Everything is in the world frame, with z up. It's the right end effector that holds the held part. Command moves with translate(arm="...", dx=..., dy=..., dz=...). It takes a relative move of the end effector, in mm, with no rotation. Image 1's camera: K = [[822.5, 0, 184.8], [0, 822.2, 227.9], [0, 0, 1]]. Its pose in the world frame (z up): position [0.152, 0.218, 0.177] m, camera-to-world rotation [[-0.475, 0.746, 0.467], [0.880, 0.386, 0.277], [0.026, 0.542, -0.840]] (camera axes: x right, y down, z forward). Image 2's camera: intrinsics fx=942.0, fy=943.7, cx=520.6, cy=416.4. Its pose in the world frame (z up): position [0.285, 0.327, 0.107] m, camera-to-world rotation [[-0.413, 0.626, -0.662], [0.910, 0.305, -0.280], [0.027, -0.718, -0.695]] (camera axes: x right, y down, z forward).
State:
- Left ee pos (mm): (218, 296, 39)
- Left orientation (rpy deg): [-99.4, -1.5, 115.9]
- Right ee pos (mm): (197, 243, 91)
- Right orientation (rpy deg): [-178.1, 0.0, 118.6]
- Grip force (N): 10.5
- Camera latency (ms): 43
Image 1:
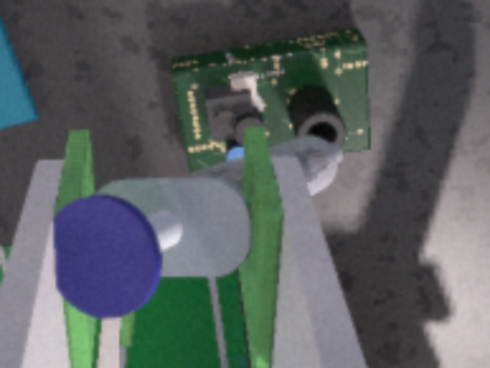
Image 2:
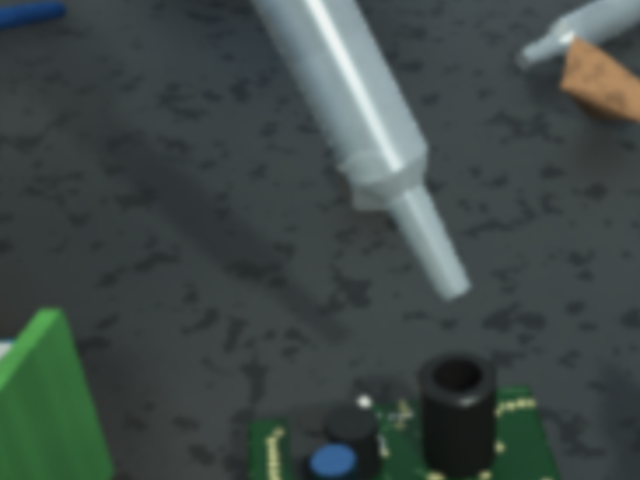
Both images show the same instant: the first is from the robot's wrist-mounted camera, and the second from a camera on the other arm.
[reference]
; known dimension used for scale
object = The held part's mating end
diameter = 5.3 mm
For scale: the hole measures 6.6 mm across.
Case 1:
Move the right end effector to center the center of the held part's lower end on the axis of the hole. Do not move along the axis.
translate(arm="right", dx=2, dy=1, dz=0)
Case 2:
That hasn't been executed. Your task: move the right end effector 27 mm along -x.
translate(arm="right", dx=-27, dy=0, dz=0)
